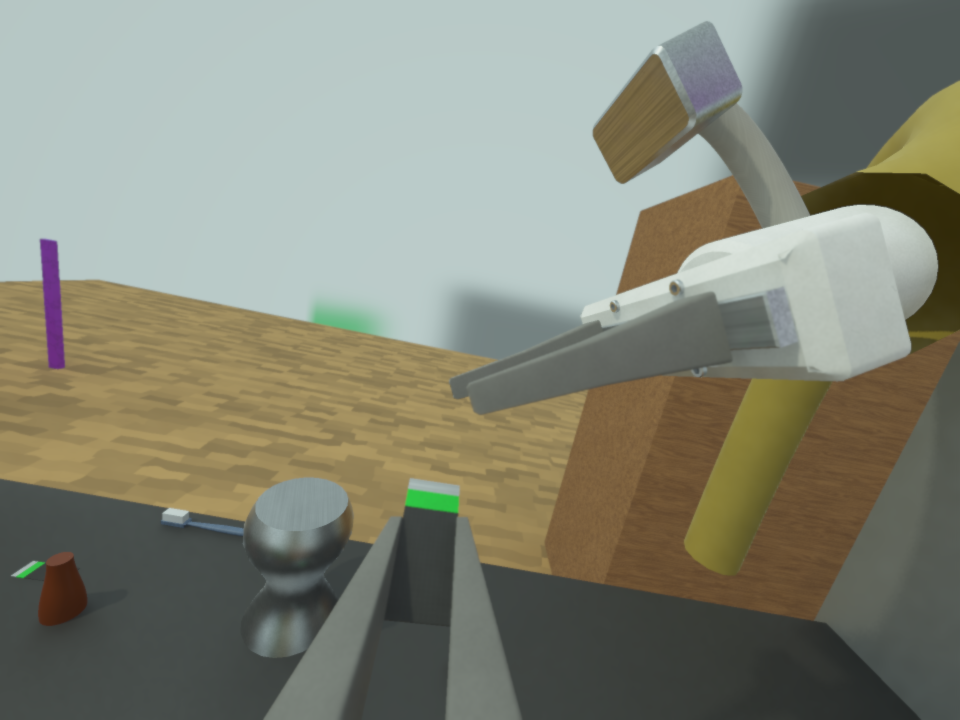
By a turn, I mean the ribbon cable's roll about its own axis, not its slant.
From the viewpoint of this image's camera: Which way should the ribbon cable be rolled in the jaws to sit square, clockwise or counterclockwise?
counterclockwise
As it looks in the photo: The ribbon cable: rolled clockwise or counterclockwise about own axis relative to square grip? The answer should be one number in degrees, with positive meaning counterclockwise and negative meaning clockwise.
-12
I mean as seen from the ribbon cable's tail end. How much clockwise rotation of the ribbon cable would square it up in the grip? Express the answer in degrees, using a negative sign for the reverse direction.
-12
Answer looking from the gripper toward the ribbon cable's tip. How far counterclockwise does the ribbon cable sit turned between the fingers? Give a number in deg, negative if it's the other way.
-12
